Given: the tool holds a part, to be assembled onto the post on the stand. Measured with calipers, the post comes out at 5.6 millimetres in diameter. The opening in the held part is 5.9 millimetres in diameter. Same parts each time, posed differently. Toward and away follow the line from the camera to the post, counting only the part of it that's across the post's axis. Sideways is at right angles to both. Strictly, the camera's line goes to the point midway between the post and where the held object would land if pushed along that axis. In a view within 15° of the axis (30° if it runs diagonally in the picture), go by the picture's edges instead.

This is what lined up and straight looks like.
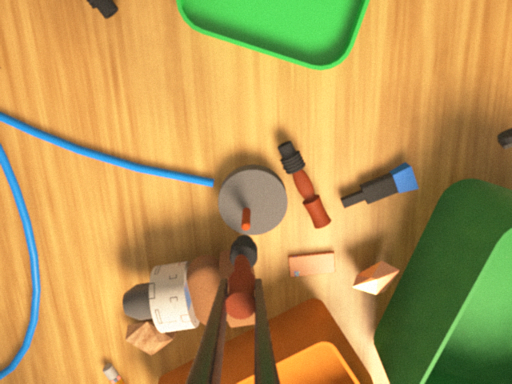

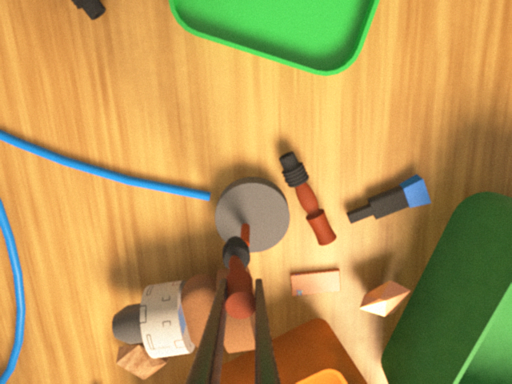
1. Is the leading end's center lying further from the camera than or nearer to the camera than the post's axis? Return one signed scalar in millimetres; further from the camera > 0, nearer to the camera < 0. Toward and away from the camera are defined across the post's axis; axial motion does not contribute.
-0.7
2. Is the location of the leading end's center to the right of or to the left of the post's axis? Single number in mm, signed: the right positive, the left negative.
-5.2
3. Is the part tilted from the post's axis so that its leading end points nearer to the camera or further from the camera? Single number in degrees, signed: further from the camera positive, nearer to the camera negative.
1
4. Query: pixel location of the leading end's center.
[235, 244]
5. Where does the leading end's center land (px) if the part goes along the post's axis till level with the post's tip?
[235, 243]

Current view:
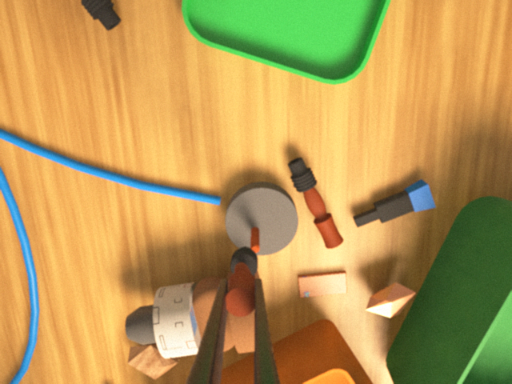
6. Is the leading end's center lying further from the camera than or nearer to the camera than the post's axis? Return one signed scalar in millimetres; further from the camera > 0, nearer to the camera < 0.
0.3
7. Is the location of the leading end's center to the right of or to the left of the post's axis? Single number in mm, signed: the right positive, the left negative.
-5.4
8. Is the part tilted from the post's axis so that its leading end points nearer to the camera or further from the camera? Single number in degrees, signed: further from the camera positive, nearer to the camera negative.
8
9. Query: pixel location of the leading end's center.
[245, 255]
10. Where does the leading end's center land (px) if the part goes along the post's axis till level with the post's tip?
[245, 249]

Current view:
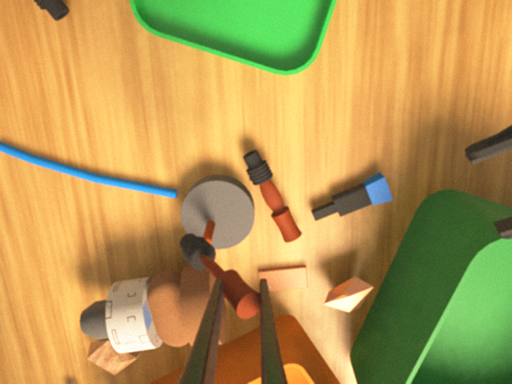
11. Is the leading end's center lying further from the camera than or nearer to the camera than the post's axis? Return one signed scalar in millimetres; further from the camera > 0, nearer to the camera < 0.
-3.8
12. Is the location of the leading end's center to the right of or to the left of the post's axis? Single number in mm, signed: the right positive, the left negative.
-9.6
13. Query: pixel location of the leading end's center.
[188, 241]
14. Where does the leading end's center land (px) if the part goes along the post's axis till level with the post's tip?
[191, 231]

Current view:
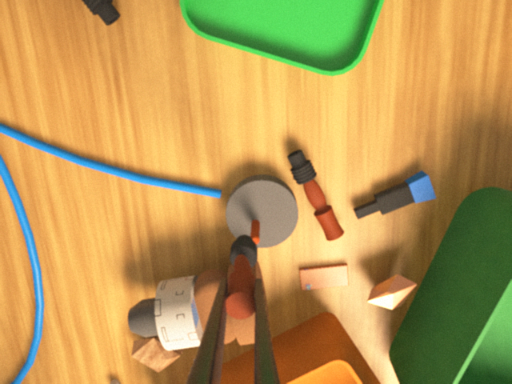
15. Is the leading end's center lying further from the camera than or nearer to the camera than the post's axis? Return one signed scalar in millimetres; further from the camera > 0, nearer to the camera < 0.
-2.8
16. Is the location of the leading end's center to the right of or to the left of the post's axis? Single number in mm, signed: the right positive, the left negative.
-5.7
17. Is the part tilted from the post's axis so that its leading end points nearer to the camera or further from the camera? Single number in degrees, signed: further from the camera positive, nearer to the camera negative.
0
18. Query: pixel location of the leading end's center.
[244, 242]
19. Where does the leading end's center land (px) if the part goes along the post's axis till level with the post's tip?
[245, 235]

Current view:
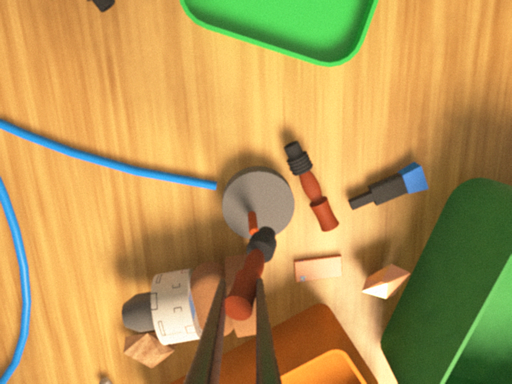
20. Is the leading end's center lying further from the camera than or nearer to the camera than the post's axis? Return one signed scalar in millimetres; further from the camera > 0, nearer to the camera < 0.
-2.9
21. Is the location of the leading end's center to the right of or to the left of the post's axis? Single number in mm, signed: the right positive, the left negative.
7.2
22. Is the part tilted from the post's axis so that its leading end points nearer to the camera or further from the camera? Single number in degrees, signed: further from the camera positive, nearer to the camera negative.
-5
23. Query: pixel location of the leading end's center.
[266, 233]
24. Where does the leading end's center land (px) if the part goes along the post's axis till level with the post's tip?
[265, 225]

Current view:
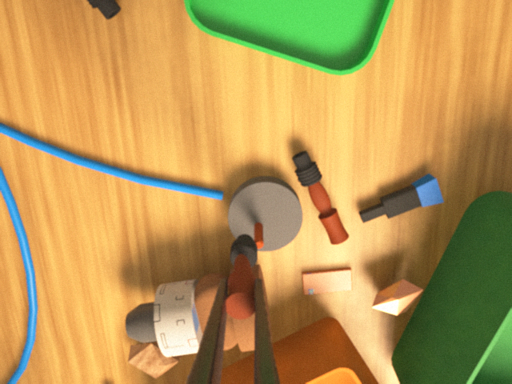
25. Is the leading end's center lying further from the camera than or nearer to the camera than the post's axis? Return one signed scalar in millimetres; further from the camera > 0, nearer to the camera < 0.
-2.0
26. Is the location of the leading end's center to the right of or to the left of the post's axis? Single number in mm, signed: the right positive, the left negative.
-7.8
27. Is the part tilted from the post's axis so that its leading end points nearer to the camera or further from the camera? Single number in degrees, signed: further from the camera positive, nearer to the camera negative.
0
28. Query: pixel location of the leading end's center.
[244, 242]
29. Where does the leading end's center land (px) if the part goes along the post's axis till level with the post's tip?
[244, 241]

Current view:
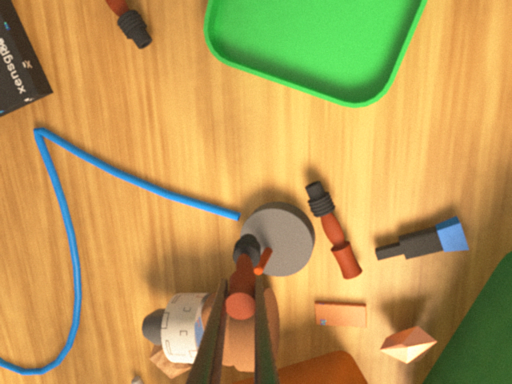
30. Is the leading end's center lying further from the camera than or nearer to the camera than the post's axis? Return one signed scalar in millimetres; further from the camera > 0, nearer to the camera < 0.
-13.9
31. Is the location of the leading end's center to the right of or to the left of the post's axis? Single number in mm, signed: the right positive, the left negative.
-12.9
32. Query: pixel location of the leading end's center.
[248, 241]
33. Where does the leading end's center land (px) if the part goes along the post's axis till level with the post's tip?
[249, 240]
